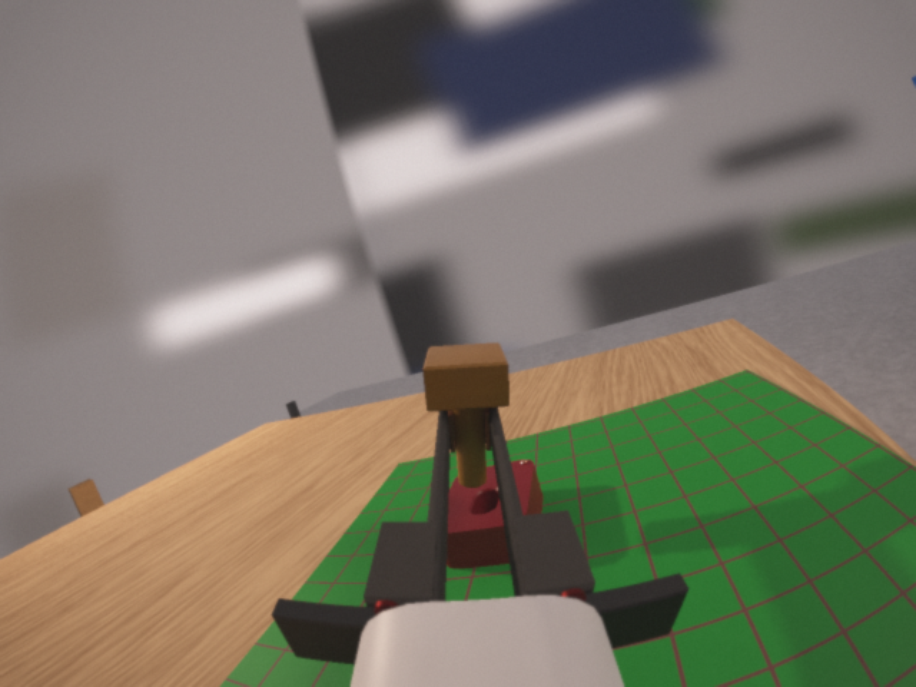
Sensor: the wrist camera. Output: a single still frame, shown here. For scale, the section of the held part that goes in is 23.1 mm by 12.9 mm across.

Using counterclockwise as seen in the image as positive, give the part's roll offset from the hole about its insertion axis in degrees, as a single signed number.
13

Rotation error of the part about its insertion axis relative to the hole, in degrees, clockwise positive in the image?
-13

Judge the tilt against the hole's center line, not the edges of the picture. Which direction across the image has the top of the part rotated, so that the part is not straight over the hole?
Right

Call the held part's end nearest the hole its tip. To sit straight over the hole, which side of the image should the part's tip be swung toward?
Right

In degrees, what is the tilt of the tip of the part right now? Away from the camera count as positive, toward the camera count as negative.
+9°

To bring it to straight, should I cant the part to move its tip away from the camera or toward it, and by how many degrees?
Tip toward the camera, 9°
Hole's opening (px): [485, 500]
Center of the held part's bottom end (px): [472, 475]
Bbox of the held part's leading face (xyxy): [461, 464, 484, 488]
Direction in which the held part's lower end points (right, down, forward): [0.07, 0.97, 0.24]
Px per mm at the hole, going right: 2.0
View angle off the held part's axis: 57°
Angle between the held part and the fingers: 90°
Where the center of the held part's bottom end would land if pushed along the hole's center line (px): [482, 505]
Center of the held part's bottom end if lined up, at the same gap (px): [475, 471]
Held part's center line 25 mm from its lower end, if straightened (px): [456, 428]
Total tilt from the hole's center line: 16°
